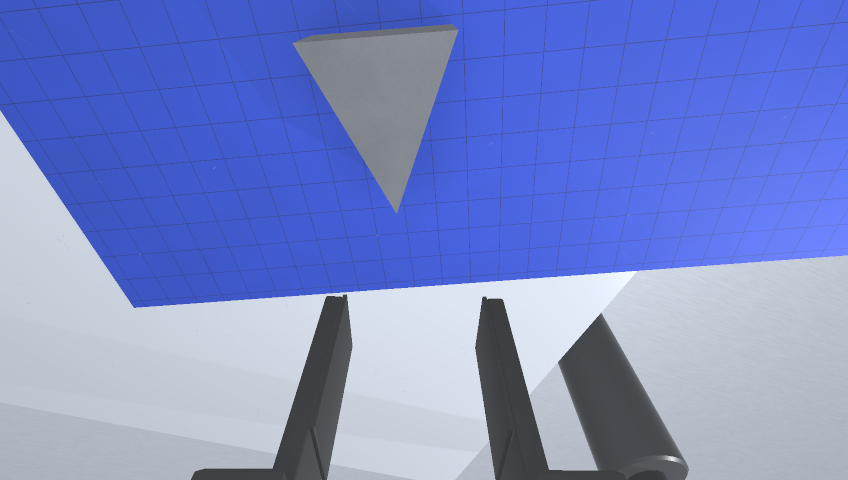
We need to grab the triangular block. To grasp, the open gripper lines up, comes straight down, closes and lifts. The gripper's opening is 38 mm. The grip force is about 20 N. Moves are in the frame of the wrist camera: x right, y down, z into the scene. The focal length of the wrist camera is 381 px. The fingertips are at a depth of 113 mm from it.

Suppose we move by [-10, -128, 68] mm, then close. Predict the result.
A finger hits the triangular block on the way in.
